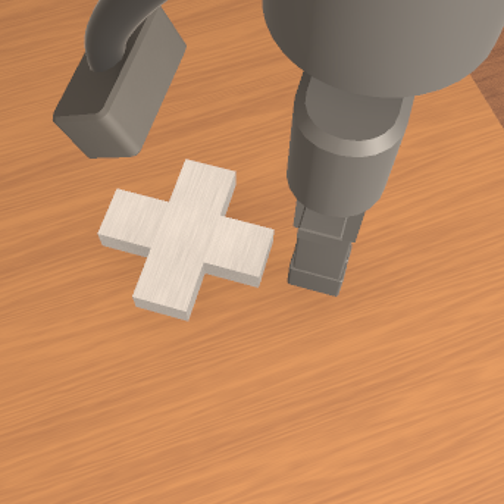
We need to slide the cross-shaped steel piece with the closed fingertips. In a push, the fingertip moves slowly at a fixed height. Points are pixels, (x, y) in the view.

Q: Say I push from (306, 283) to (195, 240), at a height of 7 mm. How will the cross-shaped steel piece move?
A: It slides along with almost no turn.
